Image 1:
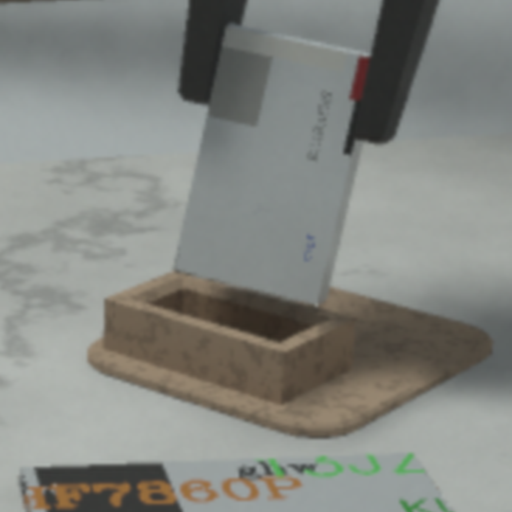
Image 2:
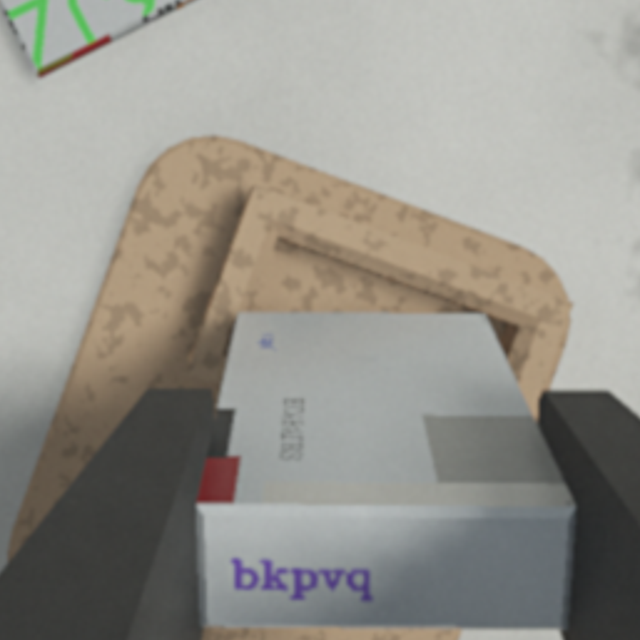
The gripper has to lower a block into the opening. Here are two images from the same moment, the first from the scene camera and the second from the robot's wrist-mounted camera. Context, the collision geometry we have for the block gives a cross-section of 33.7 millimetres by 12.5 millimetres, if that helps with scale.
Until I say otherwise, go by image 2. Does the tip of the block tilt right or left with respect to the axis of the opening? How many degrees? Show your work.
Tip at (360, 354)
50 mm back along its center line: (379, 532)
If it were straight, that would be at (443, 407)
The difference has a component of 59.4 px left
At about 10.33 px/mm, that's 59.4 / 10.33 = 5.8 mm
Its back end leans asin(5.8 / 50) = 7° that way, so its tip points right
Final answer: 7° right
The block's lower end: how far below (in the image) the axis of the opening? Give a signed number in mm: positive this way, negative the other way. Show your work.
Tip at (360, 354), opening at (383, 337)
Gap along the axis ≈ 4.8 mm
Pushed straight in, it lands at (354, 350)
Its miss has a component of 13.1 px toward the bottom of the picture
Scale that way ≈ 6.93 px/mm
Offset = 13.1 / 6.93 = 1.9 mm
Final answer: 1.9
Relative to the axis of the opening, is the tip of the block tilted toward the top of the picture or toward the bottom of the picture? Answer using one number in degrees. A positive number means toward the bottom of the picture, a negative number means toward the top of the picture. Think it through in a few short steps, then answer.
Tip at (360, 354)
50 mm back along its center line: (379, 532)
If it were straight, that would be at (443, 407)
The difference has a component of 127.8 px toward the bottom of the picture
At about 10.42 px/mm, that's 127.8 / 10.42 = 12.3 mm
Its back end leans asin(12.3 / 50) = 14° that way, so its tip points toward the top of the picture
Final answer: -14
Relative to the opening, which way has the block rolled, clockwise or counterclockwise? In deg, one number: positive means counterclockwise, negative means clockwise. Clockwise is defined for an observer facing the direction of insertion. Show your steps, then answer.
Across its tip, its midline runs from (244, 354) to (476, 354)
Matched to the opening, that would run from (251, 314) to (467, 393)
So it's rolled about 21° counterclockwise
Final answer: 21
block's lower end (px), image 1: (249, 287)
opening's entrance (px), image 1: (228, 308)
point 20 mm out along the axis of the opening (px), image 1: (232, 224)
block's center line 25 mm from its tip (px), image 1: (273, 180)
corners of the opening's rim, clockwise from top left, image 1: (139, 298), (183, 280), (319, 318), (277, 338)
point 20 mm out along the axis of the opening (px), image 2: (411, 351)
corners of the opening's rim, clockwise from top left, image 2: (279, 236), (524, 326), (484, 436), (238, 348)
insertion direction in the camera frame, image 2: [-0.08, -0.03, 1.00]
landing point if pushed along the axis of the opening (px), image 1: (248, 307)
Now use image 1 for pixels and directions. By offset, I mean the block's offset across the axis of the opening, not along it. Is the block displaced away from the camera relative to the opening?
Yes
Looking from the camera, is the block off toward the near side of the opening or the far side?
Far side
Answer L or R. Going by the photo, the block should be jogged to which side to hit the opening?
L
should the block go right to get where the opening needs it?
no
